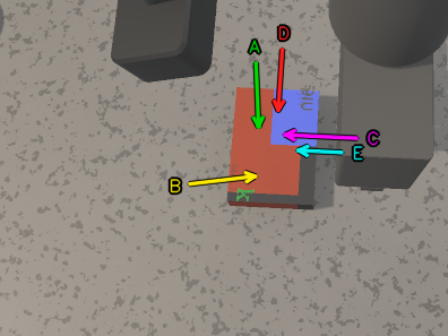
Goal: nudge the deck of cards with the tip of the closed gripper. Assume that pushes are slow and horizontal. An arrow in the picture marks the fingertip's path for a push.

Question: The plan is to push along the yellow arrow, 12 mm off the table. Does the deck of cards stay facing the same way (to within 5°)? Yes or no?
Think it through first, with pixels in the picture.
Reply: The push goes from (189, 183) to (255, 176).
In the picture, it goes mostly right.
The center of mass is at (274, 148).
The push's line passes below the center of mass.
Pushing right, below the center of mass, turns it counterclockwise.
Answer: No
